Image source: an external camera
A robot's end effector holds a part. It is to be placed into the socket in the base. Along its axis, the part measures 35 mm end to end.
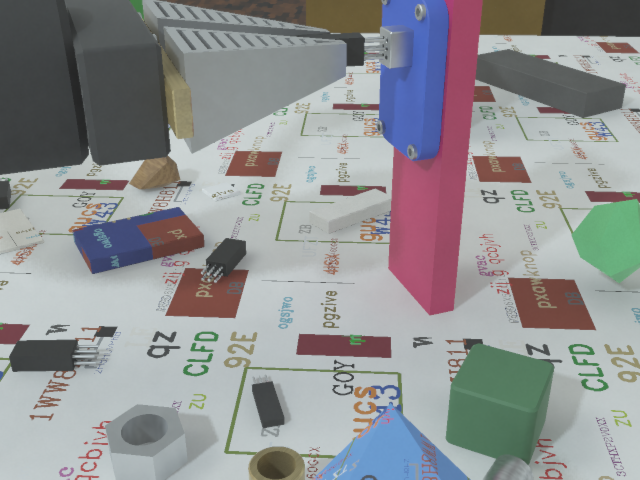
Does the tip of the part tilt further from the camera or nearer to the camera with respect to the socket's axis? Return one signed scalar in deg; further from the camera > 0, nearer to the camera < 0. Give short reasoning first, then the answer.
Tip at (383, 47)
10 mm back along its center line: (359, 49)
If it were straight, that would be at (360, 50)
The difference has a component of 1.2 px further from the camera
At about 0.93 px/mm, that's 1.2 / 0.93 = 1.3 mm
Its back end leans asin(1.3 / 10) = 7° that way, so its tip points nearer to the camera
Final answer: -7
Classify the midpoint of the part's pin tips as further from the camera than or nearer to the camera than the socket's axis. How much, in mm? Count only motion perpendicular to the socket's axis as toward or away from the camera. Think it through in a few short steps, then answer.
Tip at (383, 47), socket at (384, 47)
Gap along the axis ≈ 0.5 mm
Pushed straight in, it lands at (384, 47)
Its miss has a component of 0.2 px further from the camera
Scale that way ≈ 1.0 px/mm
Offset = 0.2 / 1.0 = 0.2 mm
Final answer: 0.2 mm further
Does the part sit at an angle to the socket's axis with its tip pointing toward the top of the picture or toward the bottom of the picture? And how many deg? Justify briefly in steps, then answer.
Tip at (383, 47)
10 mm back along its center line: (359, 49)
If it were straight, that would be at (360, 50)
The difference has a component of 1.0 px toward the top of the picture
At about 2.53 px/mm, that's 1.0 / 2.53 = 0.4 mm
Its back end leans asin(0.4 / 10) = 2° that way, so its tip points toward the bottom of the picture
Final answer: 2° down
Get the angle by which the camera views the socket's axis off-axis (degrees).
66
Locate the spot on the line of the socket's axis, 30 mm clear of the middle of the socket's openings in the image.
(315, 54)
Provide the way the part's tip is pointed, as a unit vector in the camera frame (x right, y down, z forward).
[0.98, -0.10, 0.19]
